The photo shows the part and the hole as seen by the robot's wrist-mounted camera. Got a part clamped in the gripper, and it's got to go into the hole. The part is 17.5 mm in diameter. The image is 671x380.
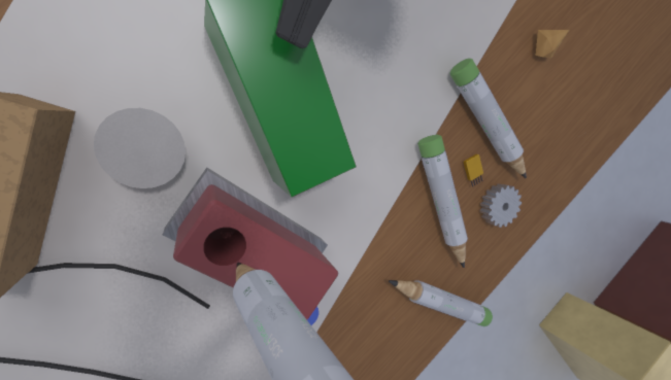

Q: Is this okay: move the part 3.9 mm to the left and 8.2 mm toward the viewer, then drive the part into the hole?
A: No. Tilt the part's rear end 7 degrees to the left, pivoting on its leading end. Then make that move, and slide it straight in.
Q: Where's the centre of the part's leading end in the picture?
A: (238, 263)
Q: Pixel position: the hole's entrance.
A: (225, 246)
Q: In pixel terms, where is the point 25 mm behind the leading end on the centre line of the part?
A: (252, 286)
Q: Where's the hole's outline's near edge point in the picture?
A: (220, 227)
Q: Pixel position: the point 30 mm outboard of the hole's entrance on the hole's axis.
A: (230, 272)
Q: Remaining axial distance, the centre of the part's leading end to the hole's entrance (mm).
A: 4.8 mm
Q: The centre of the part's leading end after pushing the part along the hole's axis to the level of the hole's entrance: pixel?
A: (237, 259)
